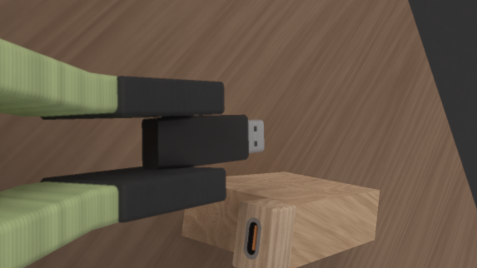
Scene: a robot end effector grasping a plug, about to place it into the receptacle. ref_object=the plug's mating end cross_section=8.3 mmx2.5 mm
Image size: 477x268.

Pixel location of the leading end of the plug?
(260, 135)

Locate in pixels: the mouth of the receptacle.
(252, 238)

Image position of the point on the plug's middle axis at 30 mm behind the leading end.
(157, 143)

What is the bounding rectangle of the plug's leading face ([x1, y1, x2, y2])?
[256, 119, 264, 151]

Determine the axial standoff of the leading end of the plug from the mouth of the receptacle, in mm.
8.7 mm

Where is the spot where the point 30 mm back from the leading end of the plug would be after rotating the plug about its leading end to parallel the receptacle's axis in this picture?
(157, 133)

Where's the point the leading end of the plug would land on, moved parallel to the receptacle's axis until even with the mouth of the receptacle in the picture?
(283, 136)

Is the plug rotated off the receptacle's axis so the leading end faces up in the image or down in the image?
Up

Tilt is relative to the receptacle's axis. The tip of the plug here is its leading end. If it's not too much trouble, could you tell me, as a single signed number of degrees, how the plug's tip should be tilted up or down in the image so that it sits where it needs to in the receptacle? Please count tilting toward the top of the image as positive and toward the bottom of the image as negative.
-4°

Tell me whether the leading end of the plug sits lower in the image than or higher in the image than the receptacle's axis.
Higher

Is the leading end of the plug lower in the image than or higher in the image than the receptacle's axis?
Higher

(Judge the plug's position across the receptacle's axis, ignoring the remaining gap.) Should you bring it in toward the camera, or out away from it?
Out away from it

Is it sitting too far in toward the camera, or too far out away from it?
Too far in toward the camera

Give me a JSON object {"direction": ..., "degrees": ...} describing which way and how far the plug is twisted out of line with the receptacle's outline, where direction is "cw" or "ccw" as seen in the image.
{"direction": "ccw", "degrees": 7}

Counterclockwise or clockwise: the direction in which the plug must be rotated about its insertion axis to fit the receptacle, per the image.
clockwise
